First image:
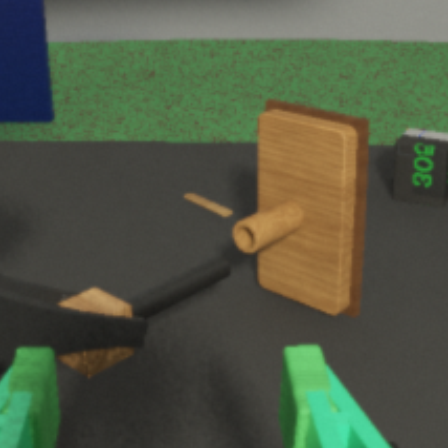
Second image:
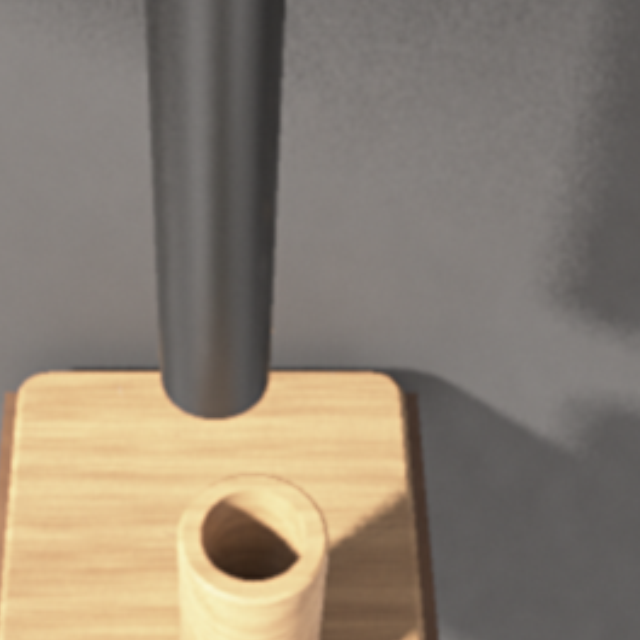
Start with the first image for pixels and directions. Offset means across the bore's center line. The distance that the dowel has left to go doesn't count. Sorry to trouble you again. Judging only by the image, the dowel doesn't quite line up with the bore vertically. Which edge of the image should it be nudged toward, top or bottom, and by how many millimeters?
Top, 6.7 mm
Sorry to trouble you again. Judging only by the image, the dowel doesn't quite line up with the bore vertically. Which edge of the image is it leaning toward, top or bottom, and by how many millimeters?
Bottom, 6.7 mm
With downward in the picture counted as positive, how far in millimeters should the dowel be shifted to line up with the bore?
-6.7 mm
